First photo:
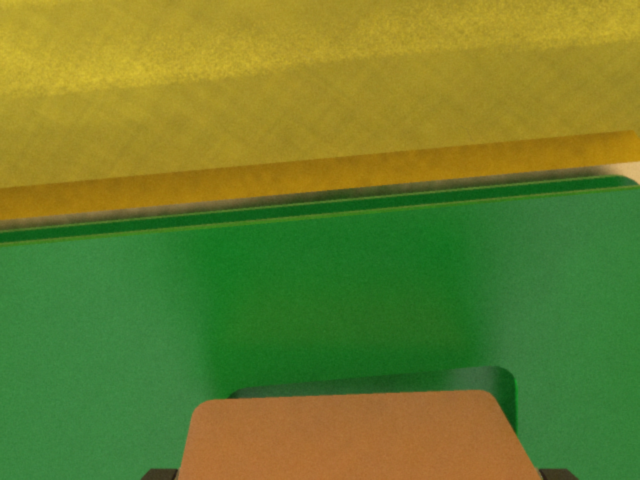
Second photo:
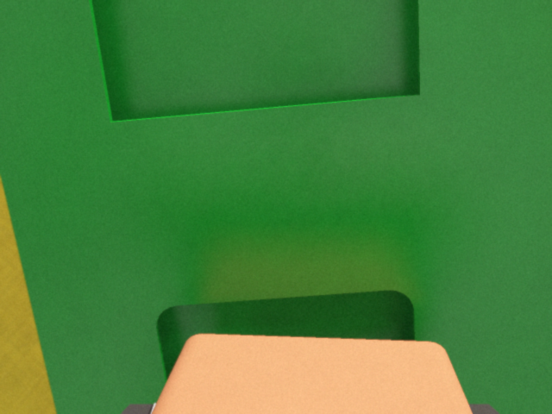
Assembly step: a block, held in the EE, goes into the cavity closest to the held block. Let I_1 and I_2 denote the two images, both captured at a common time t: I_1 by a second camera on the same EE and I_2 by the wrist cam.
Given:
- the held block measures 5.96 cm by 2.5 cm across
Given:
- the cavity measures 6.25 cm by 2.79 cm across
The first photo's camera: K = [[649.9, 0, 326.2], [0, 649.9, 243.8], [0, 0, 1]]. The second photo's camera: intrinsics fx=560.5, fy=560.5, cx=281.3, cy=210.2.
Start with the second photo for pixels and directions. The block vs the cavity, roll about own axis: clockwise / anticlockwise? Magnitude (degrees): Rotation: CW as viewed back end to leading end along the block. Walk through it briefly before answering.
Across its leading end, its midline runs from (188, 380) to (441, 390)
Matched to the cavity, that would run from (189, 390) to (442, 380)
So it's rolled about 5° clockwise
Final answer: Clockwise, 5°

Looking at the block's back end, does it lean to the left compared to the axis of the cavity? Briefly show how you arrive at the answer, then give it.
Leading end at (313, 385)
10 mm back along its center line: (312, 411)
If it were straight, that would be at (314, 413)
The difference has a component of 2.3 px to the left
At about 4.69 px/mm, that's 2.3 / 4.69 = 0.5 mm
Its back end leans asin(0.5 / 10) = 3° that way, so its leading end points to the right
Final answer: Yes

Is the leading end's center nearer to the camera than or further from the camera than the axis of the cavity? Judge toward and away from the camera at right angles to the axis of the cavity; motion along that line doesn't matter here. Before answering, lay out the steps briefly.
The second photo: leading end at (313, 385), cavity at (286, 349)
The first photo: leading end at (346, 447), cavity at (372, 434)
Let g be the gap along the axis, d the offset away from the second photo's camera, and s the offset to the right in the second photo
s ≈ 6.1 mm
In the second photo it looks 7.9 mm out along the axis: 0.51 g + 0.86 d - 0.04 s = 7.9
In the first photo it looks 1.8 mm out along the axis: 0.56 g - 0.82 d - 0.1 s = 1.8
Solving: g = 9.7 mm, d = 3.7 mm
Final answer: Further

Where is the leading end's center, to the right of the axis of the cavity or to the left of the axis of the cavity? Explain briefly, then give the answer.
Leading end at (313, 385), cavity at (286, 349)
Gap along the axis ≈ 9.8 mm
Pushed straight in, it lands at (311, 362)
Its miss has a component of 24.8 px to the right
Scale that way ≈ 4.06 px/mm
Offset = 24.8 / 4.06 = 6.1 mm
Final answer: Right

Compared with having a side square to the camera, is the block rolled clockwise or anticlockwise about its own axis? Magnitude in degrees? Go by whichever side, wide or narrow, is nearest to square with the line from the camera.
0°

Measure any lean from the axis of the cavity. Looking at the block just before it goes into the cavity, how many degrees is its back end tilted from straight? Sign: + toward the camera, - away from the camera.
+2°

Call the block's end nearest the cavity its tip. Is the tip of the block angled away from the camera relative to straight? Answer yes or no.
yes
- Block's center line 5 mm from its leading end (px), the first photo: (348, 463)
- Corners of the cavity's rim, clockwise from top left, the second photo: (152, 307), (413, 288), (416, 390), (169, 406)
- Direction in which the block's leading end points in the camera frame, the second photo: [0.07, -0.26, 0.96]
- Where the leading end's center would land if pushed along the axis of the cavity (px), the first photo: (343, 419)

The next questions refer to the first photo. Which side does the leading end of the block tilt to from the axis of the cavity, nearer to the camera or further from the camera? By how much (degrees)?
Nearer, 2°
